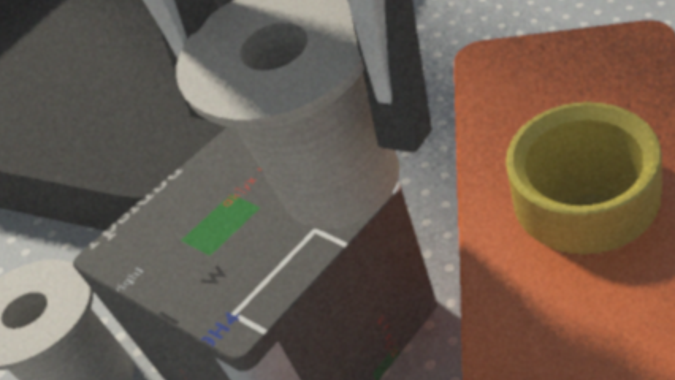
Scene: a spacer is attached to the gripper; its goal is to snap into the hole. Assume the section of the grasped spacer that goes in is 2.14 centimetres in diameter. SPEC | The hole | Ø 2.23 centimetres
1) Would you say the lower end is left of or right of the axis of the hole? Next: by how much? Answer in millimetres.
44 mm left

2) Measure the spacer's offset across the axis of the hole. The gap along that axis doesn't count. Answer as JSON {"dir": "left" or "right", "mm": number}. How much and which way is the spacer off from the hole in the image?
{"dir": "left", "mm": 44}

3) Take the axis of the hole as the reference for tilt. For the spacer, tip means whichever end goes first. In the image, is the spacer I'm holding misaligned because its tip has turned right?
Yes

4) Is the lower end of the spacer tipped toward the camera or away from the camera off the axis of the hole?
Away

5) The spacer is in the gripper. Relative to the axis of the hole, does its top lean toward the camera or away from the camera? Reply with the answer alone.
Toward

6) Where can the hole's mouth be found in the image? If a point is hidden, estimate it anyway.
[583, 153]

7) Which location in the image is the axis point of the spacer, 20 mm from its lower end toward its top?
[302, 103]

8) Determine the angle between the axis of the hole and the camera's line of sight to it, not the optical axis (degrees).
44.1

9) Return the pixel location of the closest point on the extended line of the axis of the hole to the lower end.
[581, 135]

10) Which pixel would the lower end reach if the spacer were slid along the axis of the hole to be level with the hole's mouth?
[347, 195]

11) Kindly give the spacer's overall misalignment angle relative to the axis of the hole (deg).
5.5
